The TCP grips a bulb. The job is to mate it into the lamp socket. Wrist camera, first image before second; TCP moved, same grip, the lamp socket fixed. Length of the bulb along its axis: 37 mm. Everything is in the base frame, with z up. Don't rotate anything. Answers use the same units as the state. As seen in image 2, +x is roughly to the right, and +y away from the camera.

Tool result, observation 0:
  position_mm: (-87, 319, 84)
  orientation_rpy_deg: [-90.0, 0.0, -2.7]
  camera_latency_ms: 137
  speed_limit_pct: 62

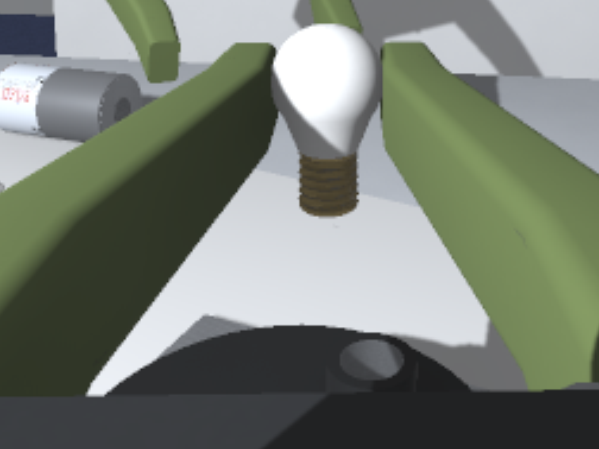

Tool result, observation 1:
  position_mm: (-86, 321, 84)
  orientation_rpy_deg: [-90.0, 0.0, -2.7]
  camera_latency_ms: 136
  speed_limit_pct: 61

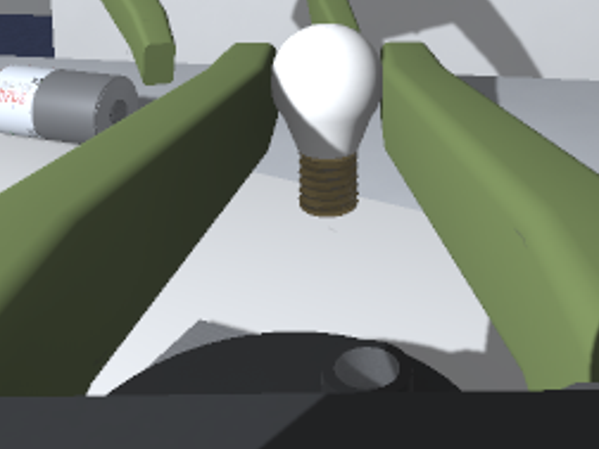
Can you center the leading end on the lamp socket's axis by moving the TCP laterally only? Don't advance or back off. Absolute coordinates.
(-79, 318, 84)
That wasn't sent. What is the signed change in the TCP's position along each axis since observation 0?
(1, 2, 0)
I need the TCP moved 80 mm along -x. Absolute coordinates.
(-166, 321, 84)
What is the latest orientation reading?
[-90.0, 0.0, -2.7]
